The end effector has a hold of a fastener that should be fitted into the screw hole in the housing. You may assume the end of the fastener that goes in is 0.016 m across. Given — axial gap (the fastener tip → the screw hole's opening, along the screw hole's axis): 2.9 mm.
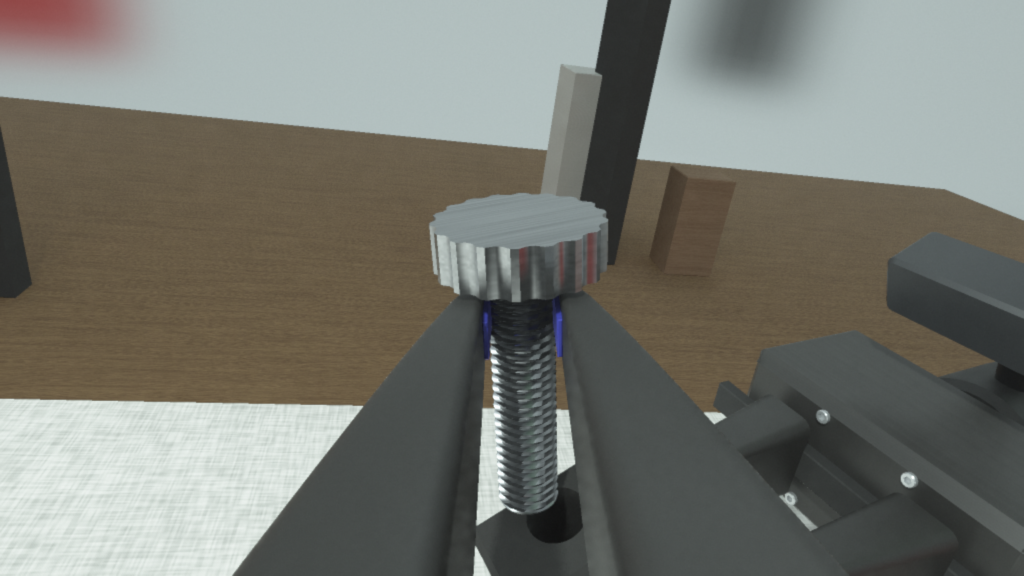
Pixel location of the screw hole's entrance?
[556, 514]
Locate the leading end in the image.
[528, 494]
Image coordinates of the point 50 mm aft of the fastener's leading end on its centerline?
[522, 327]
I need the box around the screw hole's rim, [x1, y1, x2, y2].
[526, 487, 587, 543]
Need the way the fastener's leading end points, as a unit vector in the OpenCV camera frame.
[0.04, 0.91, 0.41]
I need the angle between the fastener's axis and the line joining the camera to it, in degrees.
48°
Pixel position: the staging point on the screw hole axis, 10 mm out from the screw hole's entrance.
[547, 492]
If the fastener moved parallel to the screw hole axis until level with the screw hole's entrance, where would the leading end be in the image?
[531, 501]
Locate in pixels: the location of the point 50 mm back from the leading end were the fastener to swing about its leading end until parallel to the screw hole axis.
[468, 363]
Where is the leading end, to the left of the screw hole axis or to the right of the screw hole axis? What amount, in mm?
left, 4.7 mm
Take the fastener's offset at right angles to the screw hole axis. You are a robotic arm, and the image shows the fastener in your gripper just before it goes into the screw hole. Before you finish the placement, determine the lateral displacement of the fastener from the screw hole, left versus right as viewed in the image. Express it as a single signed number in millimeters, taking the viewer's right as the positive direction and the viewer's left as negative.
-4.7 mm
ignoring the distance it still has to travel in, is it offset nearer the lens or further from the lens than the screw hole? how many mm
further from the lens, 7.1 mm
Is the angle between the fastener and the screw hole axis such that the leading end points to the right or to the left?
left
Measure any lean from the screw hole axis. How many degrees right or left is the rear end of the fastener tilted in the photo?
17° right.
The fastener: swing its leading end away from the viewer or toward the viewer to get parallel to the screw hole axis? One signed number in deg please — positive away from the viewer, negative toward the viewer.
+8
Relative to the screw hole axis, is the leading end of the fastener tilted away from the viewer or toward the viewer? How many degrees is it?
toward, 8°
